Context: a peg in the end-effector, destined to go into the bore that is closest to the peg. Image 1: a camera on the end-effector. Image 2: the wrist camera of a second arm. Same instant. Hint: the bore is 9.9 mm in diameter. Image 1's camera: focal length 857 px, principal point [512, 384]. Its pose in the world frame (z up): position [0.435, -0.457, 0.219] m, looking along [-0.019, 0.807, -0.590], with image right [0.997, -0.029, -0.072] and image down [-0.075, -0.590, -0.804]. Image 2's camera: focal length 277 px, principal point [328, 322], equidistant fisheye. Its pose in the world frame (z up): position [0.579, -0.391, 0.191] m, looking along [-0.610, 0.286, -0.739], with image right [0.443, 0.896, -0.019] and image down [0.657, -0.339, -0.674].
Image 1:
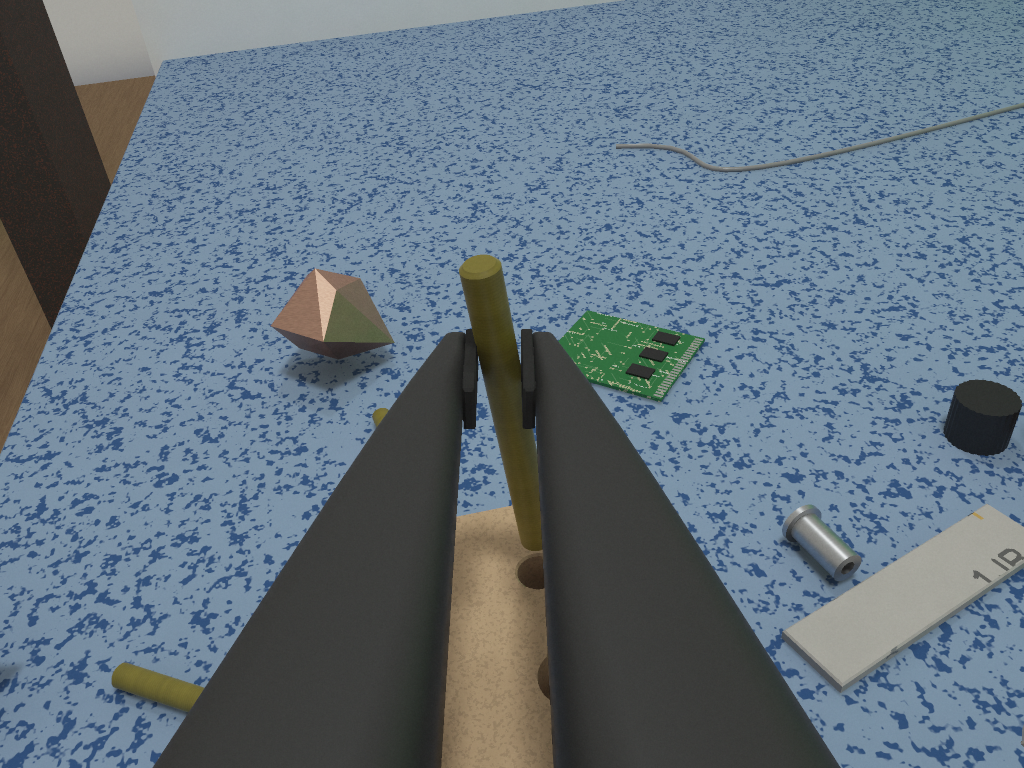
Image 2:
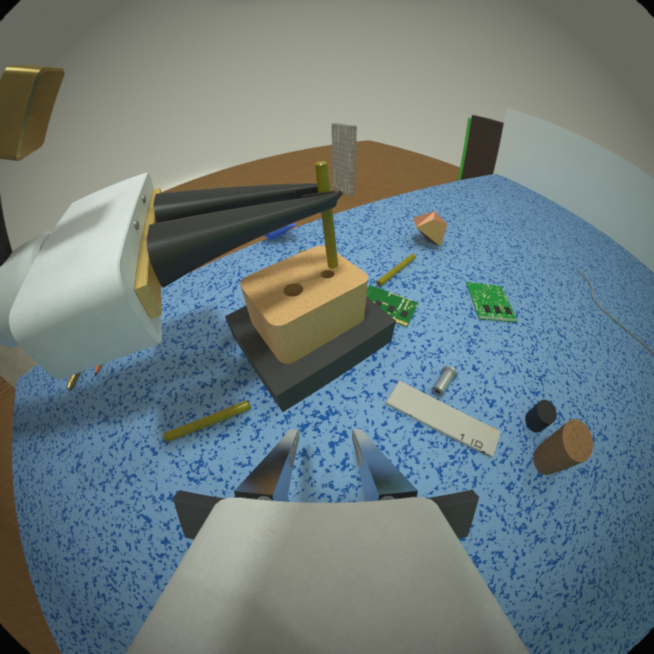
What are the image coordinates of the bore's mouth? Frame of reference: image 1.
[538, 570]
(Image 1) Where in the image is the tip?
[537, 540]
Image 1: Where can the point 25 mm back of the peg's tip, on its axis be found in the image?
[521, 464]
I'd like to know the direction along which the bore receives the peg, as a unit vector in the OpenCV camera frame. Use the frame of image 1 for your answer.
[0.07, 0.80, 0.59]
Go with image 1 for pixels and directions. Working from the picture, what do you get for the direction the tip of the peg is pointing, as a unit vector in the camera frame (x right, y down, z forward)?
[0.15, 0.76, 0.63]
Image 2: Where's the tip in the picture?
[333, 266]
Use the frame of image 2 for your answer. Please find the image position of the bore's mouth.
[327, 273]
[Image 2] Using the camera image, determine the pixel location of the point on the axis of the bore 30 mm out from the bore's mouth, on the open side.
[326, 237]
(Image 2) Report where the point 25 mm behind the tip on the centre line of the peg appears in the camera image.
[329, 235]
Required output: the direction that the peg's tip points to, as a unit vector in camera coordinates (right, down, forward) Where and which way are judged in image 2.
[0.10, 0.71, 0.70]
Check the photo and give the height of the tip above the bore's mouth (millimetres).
5
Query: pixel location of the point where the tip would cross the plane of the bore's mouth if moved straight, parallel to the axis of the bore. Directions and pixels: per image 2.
[333, 272]
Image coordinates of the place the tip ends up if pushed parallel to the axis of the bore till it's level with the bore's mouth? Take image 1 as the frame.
[538, 555]
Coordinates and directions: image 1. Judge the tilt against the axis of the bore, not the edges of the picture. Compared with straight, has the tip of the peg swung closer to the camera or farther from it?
farther
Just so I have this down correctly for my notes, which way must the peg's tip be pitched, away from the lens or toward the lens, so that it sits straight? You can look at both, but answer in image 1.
Toward
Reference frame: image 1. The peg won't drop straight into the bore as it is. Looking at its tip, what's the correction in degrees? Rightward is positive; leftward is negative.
-5°
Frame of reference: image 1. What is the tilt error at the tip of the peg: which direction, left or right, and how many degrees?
Right, 5°
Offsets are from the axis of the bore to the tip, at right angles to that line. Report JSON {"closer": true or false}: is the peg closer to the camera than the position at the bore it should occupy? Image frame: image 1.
{"closer": false}
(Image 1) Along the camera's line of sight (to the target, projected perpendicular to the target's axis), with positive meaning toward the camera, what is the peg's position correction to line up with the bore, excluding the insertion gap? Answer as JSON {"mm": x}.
{"mm": 5}
